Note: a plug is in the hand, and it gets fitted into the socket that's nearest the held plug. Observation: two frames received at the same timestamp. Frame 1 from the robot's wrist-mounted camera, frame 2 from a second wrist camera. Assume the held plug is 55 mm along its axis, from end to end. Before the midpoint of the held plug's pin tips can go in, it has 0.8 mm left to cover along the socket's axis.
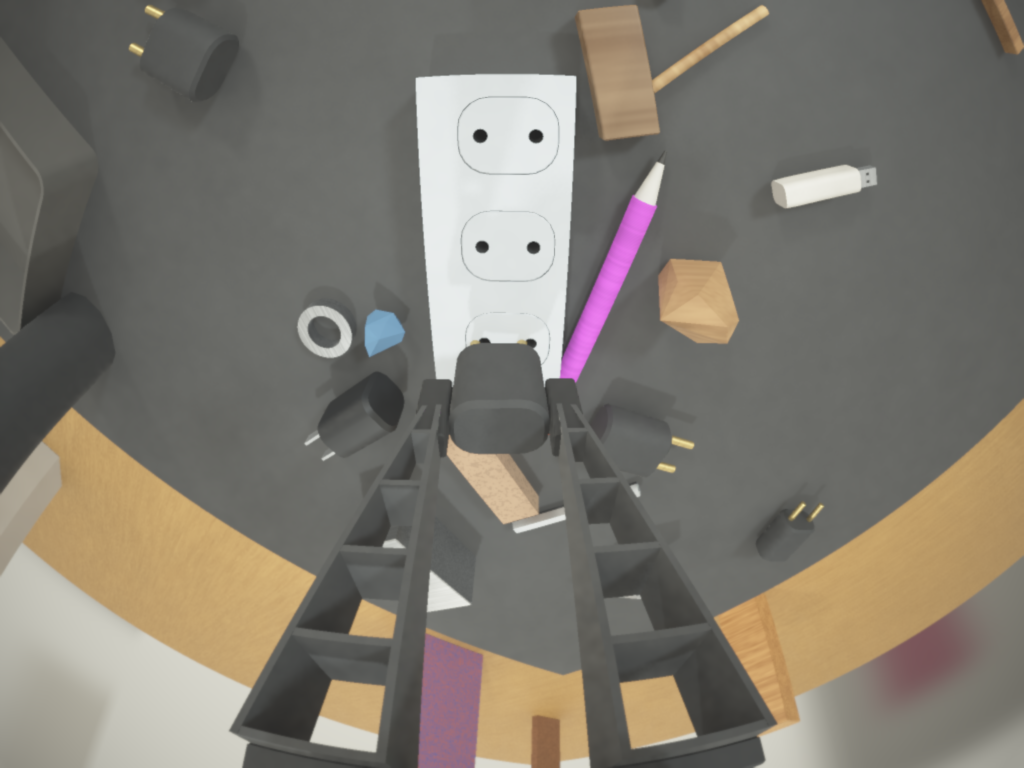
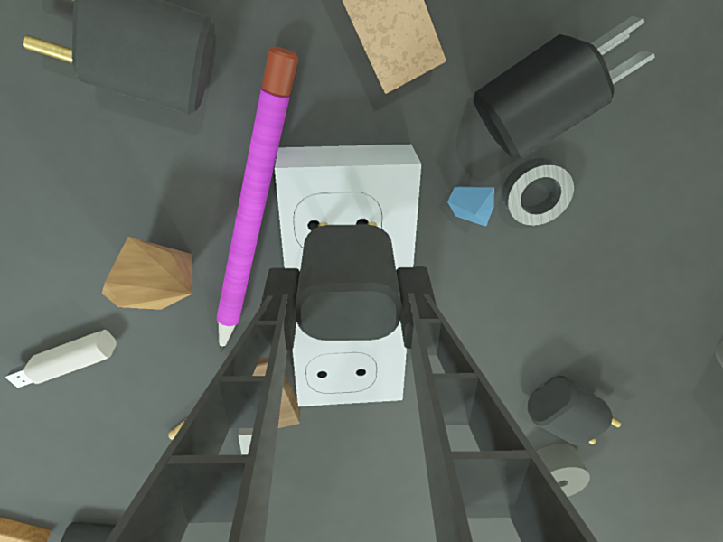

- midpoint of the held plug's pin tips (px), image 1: x=498, y=343
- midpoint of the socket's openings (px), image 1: x=507, y=343
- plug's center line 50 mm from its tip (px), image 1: x=499, y=421
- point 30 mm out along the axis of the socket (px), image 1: x=504, y=385
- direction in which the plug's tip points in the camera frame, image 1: [-0.02, -0.56, 0.83]
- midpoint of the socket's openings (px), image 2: x=338, y=224
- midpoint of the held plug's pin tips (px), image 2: x=347, y=225
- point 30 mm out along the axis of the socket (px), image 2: x=342, y=267
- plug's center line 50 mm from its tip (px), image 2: x=348, y=306
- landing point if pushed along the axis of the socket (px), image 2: x=347, y=224
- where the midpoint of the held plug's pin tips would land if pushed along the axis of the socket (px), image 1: x=498, y=342
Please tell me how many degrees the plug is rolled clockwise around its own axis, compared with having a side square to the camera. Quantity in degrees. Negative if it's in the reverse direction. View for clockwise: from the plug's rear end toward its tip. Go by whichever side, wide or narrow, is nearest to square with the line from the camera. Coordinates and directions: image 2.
0
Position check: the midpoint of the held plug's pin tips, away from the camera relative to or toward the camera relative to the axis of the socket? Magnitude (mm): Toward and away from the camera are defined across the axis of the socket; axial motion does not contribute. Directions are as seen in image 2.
away, 0.5 mm
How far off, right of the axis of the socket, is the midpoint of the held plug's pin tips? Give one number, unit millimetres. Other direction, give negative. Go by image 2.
3.7
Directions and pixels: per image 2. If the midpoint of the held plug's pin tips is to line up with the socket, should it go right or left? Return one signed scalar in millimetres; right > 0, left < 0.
-3.7
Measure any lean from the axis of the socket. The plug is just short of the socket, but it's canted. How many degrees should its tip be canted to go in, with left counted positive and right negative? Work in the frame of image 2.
+3°
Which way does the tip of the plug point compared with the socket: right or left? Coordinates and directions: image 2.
Right
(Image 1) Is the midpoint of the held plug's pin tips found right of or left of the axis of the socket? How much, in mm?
left, 3.7 mm
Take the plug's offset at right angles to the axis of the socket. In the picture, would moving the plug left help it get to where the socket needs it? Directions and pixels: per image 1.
No
